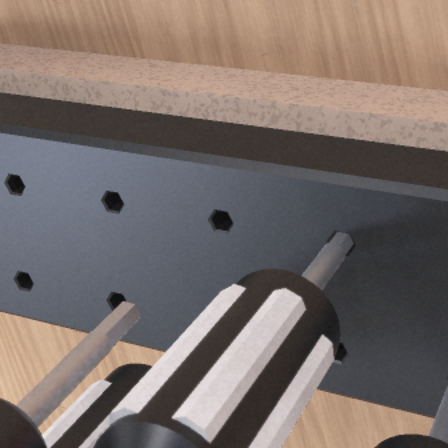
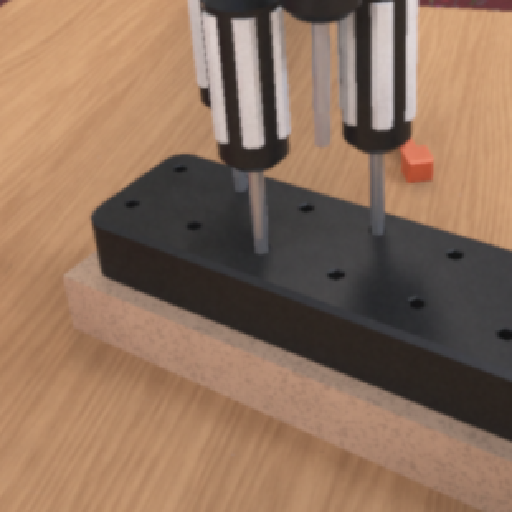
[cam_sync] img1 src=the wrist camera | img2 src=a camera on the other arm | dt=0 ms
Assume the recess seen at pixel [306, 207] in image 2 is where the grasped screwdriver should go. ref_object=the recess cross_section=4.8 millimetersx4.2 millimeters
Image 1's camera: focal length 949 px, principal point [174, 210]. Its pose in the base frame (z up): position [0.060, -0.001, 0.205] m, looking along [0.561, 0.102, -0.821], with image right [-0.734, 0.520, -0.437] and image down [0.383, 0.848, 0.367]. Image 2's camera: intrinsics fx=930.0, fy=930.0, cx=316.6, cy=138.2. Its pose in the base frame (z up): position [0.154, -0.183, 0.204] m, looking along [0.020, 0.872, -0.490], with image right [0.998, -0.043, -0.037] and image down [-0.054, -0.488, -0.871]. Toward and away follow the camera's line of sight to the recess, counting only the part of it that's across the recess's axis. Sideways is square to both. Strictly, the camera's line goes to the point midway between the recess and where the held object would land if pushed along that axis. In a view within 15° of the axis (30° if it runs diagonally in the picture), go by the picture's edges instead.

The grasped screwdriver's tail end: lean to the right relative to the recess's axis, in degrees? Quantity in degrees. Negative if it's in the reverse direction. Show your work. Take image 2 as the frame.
Tip at [322, 144]
30 mm back along its center line: [320, 35]
If it were straight, that would be at [318, 36]
The difference has a component of 2.7 px to the right
At about 4.13 px/mm, that's 2.7 / 4.13 = 0.7 mm
Its tail end leans asin(0.7 / 30) = 1° that way, so its tip points to the left
So: +1
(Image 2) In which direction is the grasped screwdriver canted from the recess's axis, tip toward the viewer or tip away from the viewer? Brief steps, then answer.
Tip at [322, 144]
30 mm back along its center line: [320, 35]
If it were straight, that would be at [318, 36]
The difference has a component of 1.4 px away from the viewer
At about 1.62 px/mm, that's 1.4 / 1.62 = 0.9 mm
Its tail end leans asin(0.9 / 30) = 2° that way, so its tip points toward the viewer
So: toward
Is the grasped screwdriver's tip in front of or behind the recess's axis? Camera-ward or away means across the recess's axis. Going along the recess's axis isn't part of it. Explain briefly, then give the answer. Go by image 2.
Image 2: tip at [322, 144], recess at [306, 207]
Image 1: tip at [129, 311], recess at [335, 352]
Let g be the gap along the axis, d the offset away from image 2's camera, and s the offset to the right in image 2
s ≈ 5.3 mm
In image 2 it looks 16.1 mm out along the axis: 0.83 g + 0.55 d - 0.01 s = 16.1
In image 1 it looks -31.6 mm across the axis (right is positive): 0.83 d - 0.55 s = -31.6
Solving: g = 42.4 mm, d = -34.6 mm
So: in front
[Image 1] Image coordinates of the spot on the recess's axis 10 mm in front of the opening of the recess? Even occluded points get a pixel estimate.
[319, 377]
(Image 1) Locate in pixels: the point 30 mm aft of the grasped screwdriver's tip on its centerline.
[27, 415]
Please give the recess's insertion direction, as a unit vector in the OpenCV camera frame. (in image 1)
[0.44, -0.37, 0.82]
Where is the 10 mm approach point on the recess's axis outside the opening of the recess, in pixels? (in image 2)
[305, 180]
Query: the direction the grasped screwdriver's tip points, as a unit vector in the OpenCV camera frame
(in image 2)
[0.02, 0.89, 0.46]
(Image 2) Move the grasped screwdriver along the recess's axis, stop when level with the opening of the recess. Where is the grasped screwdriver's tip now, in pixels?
[327, 275]
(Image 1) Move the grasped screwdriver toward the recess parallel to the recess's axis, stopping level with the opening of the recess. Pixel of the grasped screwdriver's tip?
[229, 216]
